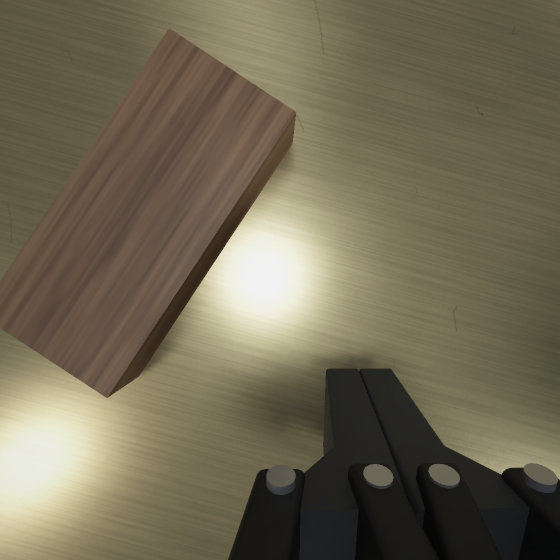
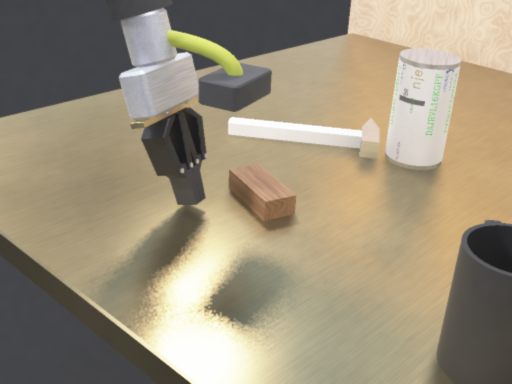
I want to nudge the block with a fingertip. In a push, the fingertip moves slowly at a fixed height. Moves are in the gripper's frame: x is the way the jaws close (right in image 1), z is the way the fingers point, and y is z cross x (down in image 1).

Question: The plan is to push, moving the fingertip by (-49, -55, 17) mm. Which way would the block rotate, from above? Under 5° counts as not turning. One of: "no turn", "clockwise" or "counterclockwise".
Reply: counterclockwise
